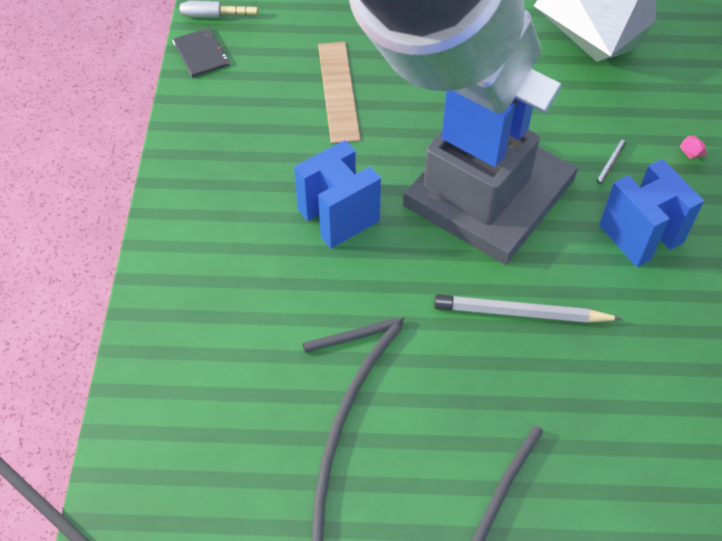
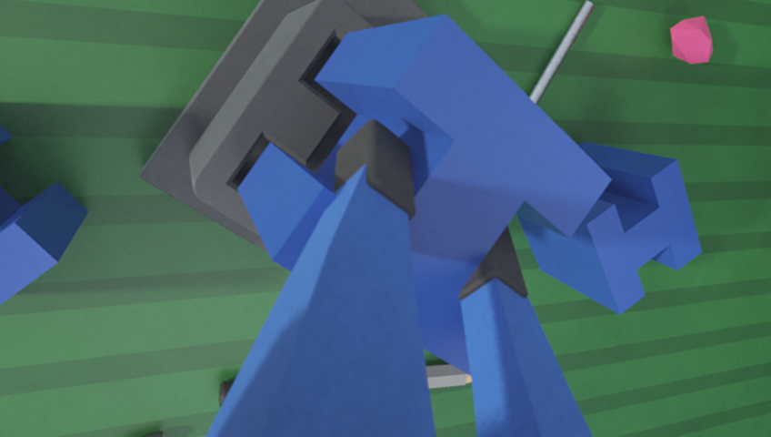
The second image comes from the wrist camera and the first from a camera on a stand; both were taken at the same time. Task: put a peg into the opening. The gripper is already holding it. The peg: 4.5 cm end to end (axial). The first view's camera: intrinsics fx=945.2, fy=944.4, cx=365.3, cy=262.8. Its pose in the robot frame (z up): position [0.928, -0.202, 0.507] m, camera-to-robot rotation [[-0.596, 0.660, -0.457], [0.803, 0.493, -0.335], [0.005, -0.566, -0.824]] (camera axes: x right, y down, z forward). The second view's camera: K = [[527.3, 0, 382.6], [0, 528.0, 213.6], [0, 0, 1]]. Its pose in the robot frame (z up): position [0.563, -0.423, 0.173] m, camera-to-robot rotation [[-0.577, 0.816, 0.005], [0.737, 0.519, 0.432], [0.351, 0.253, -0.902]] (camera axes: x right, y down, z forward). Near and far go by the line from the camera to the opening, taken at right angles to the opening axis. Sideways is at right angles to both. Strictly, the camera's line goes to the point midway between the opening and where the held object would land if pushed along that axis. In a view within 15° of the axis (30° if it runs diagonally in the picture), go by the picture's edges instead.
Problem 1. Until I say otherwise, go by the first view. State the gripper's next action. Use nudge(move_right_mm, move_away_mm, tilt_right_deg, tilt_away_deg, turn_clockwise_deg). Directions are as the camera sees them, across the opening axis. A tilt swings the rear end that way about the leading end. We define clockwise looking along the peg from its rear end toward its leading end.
nudge(0.0, -0.2, 0, 0, 0)
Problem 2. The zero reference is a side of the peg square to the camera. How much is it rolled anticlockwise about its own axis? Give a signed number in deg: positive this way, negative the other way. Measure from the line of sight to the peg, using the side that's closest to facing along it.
-26
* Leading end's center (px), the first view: (485, 133)
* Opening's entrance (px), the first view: (483, 142)
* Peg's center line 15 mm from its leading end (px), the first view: (487, 117)
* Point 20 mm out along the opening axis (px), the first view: (487, 120)
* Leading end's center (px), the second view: (364, 164)
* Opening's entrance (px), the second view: (352, 159)
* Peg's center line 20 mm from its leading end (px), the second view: (397, 182)
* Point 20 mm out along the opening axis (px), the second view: (382, 175)
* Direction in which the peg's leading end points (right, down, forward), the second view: [-0.35, -0.25, 0.90]
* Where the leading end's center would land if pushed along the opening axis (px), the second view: (353, 158)
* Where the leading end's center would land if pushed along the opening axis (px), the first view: (483, 142)
